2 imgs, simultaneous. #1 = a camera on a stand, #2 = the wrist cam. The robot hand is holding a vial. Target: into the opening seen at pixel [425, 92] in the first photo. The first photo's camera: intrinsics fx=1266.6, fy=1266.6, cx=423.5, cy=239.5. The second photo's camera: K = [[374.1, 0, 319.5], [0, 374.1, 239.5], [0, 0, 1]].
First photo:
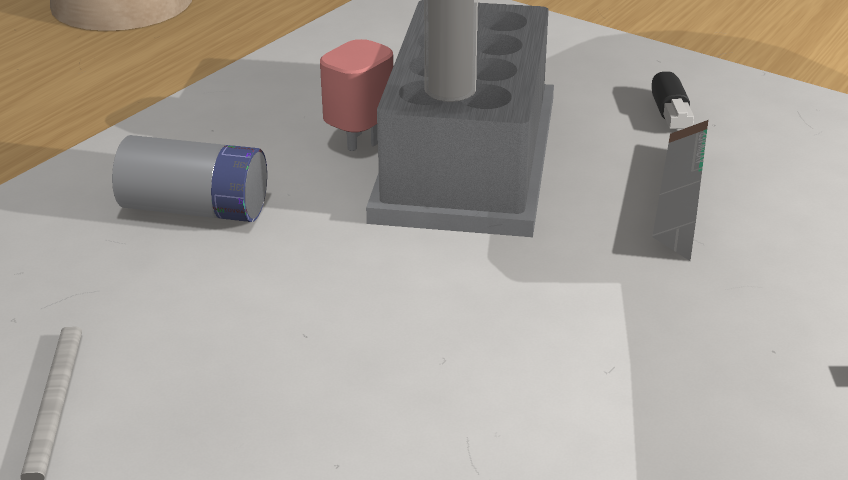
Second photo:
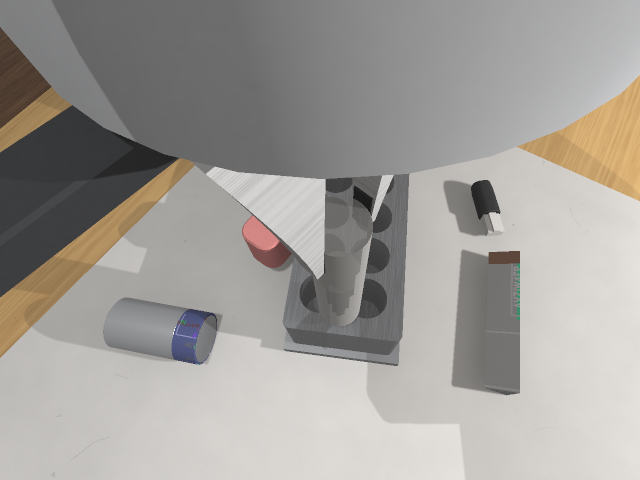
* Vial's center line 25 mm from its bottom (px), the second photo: (339, 291)
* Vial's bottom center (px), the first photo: (450, 90)
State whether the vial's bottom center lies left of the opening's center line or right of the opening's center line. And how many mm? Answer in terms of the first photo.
11 mm right
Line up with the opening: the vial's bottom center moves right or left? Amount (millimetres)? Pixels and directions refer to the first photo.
11 mm left
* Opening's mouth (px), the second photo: (319, 292)
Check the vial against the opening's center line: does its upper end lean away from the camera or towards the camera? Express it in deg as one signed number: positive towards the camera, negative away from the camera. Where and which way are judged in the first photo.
0
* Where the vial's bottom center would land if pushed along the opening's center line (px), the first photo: (450, 103)
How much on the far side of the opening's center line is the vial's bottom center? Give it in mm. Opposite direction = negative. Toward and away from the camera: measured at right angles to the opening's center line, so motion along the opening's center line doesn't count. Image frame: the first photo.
-10
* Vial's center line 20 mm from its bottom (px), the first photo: (450, 48)
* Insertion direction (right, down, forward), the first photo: [0.00, 0.83, 0.56]
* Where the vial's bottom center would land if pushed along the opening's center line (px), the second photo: (339, 309)
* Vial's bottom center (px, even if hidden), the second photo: (339, 306)
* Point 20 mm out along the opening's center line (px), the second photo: (317, 280)
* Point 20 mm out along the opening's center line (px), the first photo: (425, 50)
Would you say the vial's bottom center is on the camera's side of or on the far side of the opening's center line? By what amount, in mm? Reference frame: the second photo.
11 mm to the camera's side
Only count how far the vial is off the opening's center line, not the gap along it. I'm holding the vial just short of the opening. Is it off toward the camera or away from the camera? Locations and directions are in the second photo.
It's off toward the camera.
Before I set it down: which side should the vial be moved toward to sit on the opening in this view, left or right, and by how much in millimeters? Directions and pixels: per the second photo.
Left, 10 millimeters
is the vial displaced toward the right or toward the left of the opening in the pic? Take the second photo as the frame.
toward the right
